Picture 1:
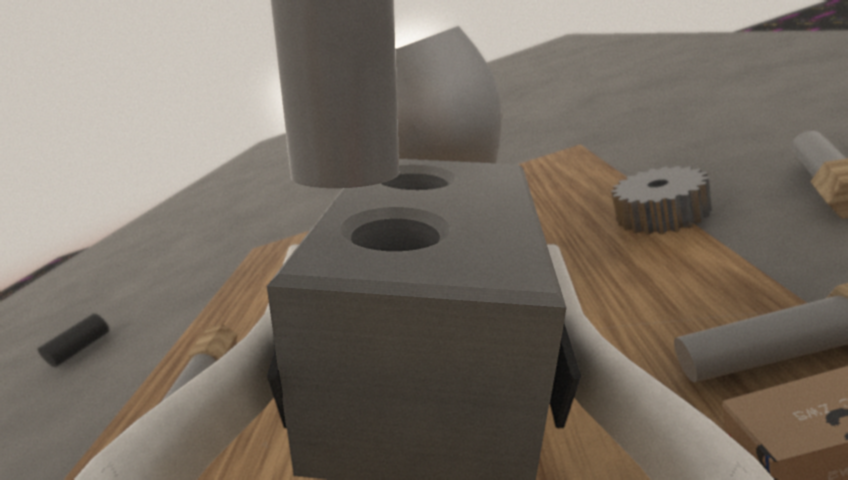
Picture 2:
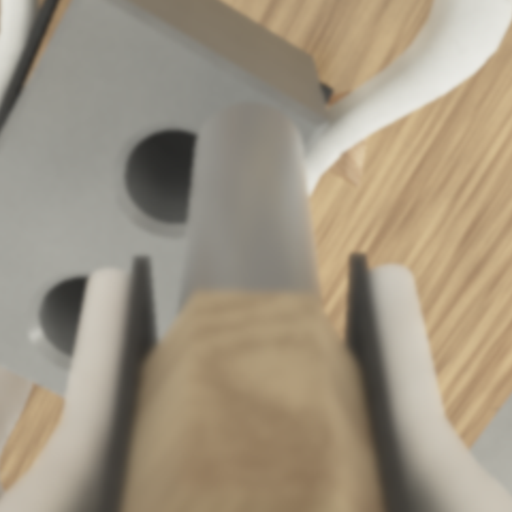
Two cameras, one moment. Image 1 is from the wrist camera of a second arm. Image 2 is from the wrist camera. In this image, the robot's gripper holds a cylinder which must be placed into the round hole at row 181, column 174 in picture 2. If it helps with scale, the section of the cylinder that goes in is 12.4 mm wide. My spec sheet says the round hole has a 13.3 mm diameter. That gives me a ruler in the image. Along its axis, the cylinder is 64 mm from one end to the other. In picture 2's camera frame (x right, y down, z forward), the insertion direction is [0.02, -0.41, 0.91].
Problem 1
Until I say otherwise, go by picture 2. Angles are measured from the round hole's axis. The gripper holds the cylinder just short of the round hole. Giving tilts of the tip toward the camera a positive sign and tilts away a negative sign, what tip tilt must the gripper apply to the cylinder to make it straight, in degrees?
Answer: -4°

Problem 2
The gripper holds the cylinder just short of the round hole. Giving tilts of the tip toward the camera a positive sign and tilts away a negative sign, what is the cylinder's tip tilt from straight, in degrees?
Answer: +4°

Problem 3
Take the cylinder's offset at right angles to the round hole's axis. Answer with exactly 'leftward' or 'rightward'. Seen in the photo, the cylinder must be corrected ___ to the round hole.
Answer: leftward

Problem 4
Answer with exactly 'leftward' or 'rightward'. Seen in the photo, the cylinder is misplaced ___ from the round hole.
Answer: rightward

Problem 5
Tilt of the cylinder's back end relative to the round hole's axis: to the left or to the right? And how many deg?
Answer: 0°

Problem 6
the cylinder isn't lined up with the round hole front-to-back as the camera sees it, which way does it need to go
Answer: back, away from the camera

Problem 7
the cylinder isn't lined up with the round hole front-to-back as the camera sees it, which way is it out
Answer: forward, toward the camera
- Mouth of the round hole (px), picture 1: x=395, y=226
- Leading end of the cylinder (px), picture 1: x=345, y=174
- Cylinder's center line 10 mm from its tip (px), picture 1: x=339, y=83
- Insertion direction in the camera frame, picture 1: [-0.02, 0.90, 0.43]
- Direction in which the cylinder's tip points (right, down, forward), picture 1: [0.01, 0.93, 0.37]
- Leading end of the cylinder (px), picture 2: x=249, y=152
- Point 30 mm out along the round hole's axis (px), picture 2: x=156, y=288
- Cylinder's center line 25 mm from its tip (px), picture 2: x=250, y=261
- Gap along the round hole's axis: 11.6 mm
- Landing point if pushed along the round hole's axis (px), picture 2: x=248, y=121
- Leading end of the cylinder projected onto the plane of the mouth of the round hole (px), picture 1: x=350, y=262

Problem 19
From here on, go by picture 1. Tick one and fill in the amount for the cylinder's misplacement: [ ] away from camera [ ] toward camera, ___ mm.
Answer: Toward camera, 10.8 mm

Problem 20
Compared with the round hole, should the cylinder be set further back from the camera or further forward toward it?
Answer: Further back
